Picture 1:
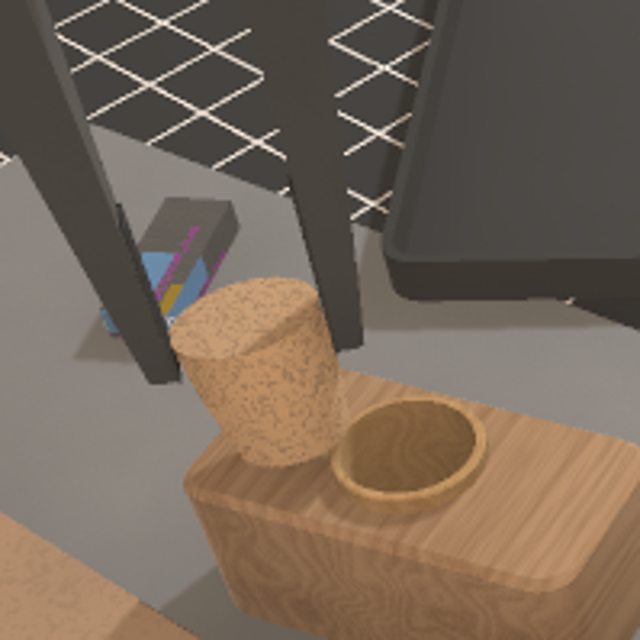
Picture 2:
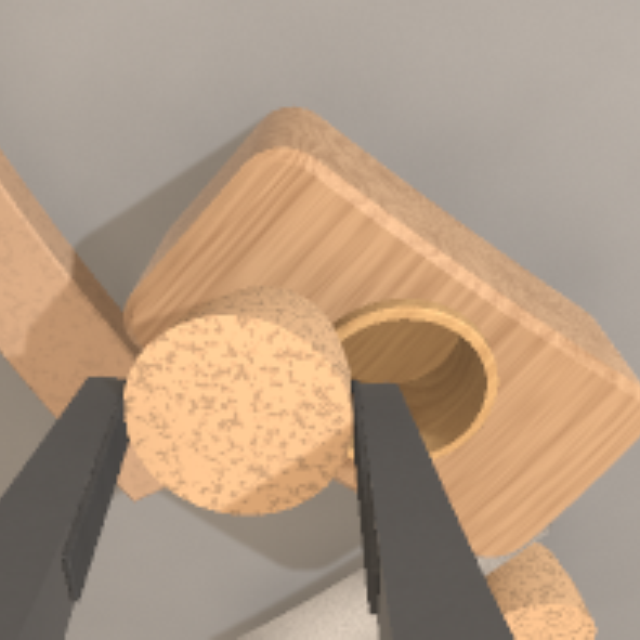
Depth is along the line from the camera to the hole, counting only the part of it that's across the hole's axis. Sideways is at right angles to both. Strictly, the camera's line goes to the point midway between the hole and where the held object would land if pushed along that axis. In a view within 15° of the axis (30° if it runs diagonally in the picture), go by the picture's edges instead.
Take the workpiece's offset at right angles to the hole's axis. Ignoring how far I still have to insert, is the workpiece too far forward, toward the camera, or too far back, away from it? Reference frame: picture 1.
It's too far back.
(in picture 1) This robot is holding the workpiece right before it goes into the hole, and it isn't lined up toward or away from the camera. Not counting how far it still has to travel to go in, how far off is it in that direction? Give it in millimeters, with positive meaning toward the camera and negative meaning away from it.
-8.4 mm
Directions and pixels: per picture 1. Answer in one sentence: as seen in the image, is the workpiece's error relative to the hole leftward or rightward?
Its error is leftward.
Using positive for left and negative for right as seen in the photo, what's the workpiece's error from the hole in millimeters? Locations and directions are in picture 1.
+17.6 mm
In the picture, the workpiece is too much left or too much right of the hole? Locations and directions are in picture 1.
Too much left
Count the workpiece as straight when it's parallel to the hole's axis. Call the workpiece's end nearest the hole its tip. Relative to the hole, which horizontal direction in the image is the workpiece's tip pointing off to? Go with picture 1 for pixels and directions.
Right
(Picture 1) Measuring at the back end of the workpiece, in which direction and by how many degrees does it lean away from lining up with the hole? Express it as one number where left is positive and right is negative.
+4°
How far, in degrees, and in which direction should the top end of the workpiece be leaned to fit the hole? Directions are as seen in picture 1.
4° to the right
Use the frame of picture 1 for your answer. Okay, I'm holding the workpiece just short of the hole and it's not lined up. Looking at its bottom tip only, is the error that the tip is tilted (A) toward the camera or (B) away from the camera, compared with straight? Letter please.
A
